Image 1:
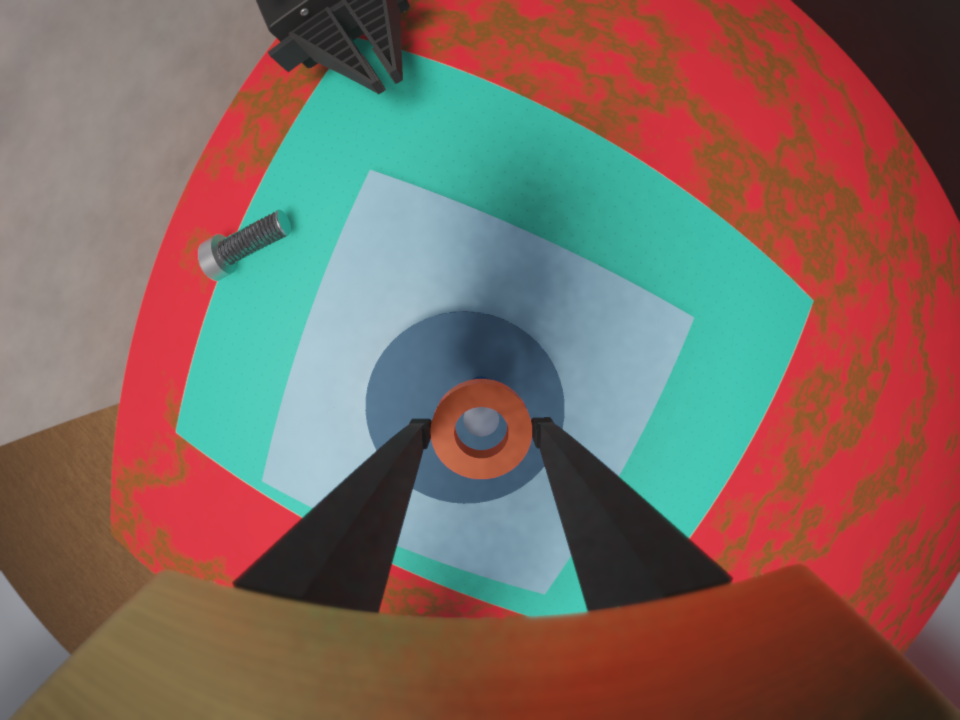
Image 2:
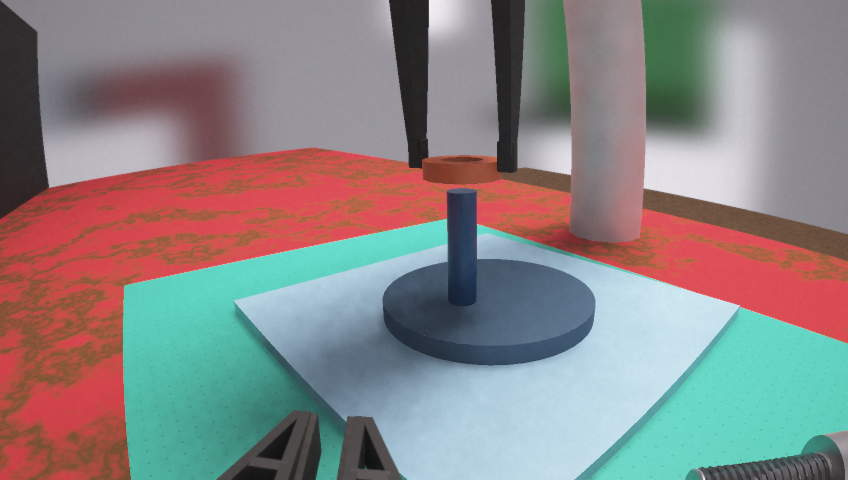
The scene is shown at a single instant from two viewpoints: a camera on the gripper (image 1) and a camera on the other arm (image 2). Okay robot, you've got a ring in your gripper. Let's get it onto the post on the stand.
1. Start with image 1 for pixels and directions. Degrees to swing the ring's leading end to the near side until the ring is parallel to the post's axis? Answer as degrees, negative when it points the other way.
0
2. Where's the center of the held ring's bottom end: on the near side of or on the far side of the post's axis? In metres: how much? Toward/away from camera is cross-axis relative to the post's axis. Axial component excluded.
0.001 m to the far side
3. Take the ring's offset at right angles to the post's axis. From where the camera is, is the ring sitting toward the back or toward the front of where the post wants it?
back
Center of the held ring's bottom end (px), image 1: [481, 426]
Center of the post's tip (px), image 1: [481, 419]
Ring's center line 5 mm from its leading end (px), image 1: [481, 429]
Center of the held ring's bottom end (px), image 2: [462, 177]
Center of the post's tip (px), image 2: [461, 190]
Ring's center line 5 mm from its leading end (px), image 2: [462, 168]
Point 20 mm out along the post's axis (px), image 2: [461, 153]
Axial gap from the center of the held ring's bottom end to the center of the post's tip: 0.007 m
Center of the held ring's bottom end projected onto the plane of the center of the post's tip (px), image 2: [462, 190]
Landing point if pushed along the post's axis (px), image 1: [481, 421]
